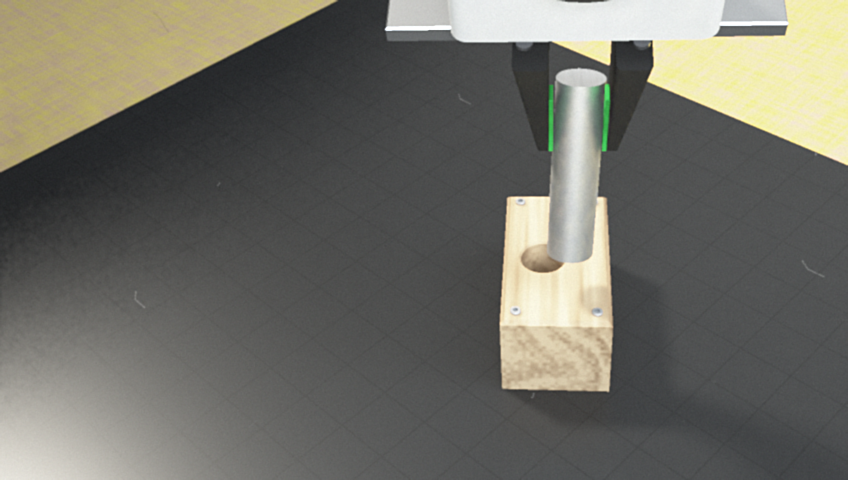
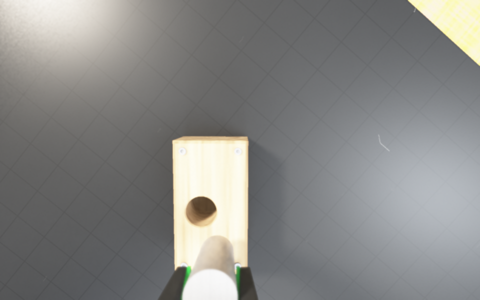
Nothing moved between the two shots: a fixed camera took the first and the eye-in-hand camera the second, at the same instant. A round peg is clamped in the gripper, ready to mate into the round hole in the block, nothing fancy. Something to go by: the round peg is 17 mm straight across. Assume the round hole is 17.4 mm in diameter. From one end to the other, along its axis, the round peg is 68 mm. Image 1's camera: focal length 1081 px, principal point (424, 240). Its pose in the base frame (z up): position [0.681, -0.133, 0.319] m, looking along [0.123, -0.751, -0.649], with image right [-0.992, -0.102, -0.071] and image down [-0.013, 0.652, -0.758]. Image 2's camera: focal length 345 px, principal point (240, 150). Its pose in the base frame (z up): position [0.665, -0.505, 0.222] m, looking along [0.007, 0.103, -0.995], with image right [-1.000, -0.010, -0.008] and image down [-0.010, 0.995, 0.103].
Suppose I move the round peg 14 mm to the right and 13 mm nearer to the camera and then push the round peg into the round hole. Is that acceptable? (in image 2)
Not yet. That move goes the wrong way. Swing the round peg's back end 11° further from the camera, pivoting on its leading end. Shift the round peg 14 mm to the left and 13 mm nearer to the camera. Then slide it straight in.
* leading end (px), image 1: (569, 251)
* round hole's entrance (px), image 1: (543, 257)
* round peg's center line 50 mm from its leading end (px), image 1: (578, 126)
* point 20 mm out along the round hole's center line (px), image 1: (543, 217)
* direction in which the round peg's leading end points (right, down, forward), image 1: [0.01, 0.87, 0.50]
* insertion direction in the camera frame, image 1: [0.07, 0.76, 0.65]
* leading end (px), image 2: (217, 252)
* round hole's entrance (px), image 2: (201, 211)
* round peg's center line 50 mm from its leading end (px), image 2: (212, 280)
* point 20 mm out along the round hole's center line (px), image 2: (196, 223)
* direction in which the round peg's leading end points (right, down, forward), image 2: [-0.03, 0.09, 1.00]
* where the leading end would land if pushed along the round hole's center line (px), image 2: (219, 239)
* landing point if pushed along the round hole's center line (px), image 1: (569, 285)
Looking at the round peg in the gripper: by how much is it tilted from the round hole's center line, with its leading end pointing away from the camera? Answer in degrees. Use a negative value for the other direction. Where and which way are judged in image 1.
-11
